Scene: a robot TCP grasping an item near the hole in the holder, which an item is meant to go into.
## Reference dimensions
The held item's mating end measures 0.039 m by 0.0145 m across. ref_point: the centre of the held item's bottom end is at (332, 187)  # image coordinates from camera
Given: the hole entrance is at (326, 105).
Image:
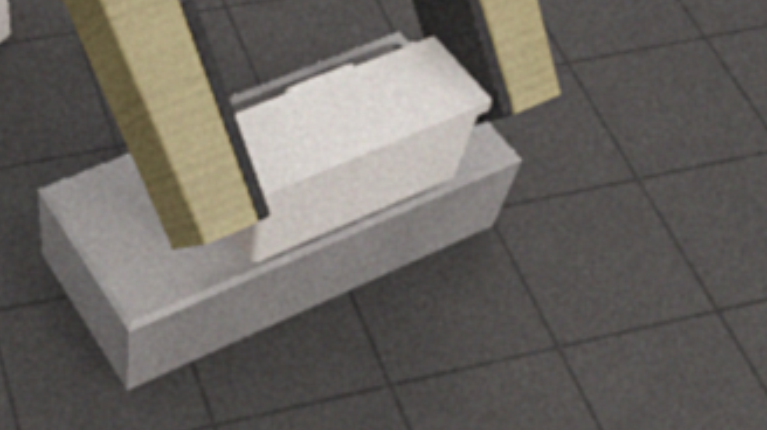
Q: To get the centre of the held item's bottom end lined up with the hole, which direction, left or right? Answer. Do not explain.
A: left
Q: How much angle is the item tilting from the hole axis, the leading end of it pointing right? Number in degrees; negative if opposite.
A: 0
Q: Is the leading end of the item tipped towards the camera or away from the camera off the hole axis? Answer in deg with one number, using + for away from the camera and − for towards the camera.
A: 0
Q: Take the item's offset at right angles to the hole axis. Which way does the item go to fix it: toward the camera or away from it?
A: Away from the camera, 19.8 mm.
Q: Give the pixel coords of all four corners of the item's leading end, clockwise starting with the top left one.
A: (204, 199), (406, 116), (457, 176), (251, 265)
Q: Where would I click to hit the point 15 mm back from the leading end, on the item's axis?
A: (349, 120)
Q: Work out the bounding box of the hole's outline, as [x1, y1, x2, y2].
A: [203, 40, 446, 176]
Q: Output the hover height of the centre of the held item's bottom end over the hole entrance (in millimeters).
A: 2.5 mm
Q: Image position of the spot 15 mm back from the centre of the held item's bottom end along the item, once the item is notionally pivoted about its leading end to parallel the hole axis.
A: (349, 120)
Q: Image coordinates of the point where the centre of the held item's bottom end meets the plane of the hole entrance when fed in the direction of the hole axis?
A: (329, 198)
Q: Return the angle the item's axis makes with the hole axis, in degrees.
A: 0°
